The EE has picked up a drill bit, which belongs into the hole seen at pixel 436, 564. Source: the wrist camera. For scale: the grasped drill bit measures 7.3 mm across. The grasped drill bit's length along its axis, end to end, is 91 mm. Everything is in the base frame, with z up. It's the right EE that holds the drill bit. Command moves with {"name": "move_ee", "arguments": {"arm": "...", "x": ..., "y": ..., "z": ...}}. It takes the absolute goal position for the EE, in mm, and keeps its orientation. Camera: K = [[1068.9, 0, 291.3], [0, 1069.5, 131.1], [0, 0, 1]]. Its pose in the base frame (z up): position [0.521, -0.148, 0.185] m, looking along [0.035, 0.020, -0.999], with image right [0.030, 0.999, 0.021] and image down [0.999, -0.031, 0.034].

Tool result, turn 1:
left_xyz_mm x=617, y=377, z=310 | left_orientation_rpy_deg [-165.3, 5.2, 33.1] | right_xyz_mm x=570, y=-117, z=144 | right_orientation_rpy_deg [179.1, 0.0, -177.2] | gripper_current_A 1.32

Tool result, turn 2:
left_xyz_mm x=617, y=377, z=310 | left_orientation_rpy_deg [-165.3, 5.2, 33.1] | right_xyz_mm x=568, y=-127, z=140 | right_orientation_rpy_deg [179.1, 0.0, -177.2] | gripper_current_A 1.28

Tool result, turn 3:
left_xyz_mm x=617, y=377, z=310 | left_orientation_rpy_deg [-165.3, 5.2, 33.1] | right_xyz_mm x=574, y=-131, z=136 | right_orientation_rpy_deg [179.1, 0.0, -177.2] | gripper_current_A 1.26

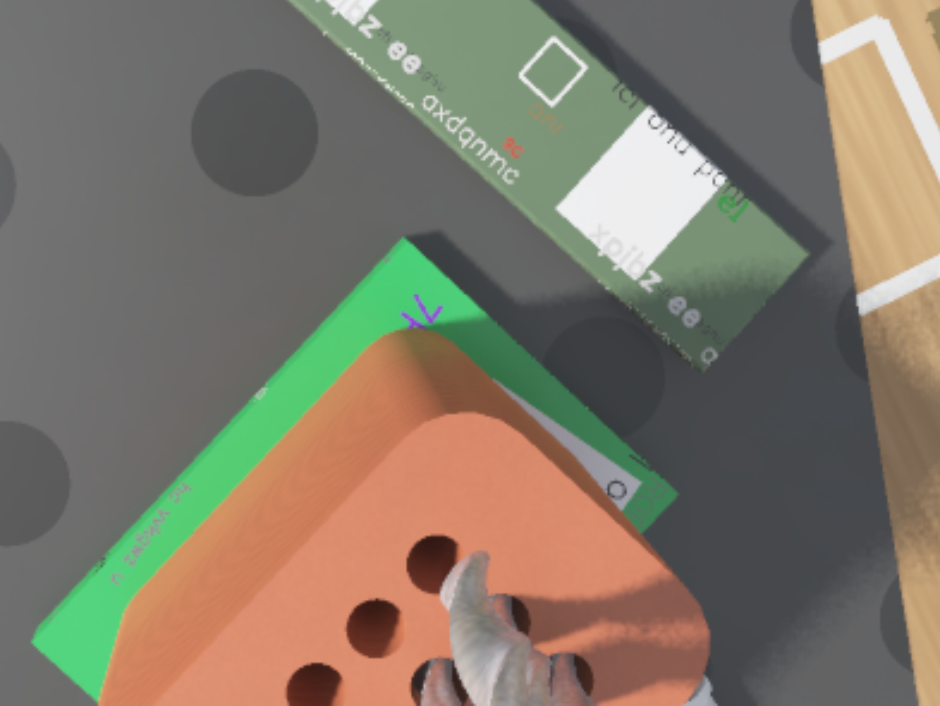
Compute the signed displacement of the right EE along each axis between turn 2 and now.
x=6, y=-4, z=-4
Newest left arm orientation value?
[-165.3, 5.2, 33.1]
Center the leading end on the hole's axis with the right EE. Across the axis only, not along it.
{"name": "move_ee", "arguments": {"arm": "right", "x": 581, "y": -131, "z": 136}}
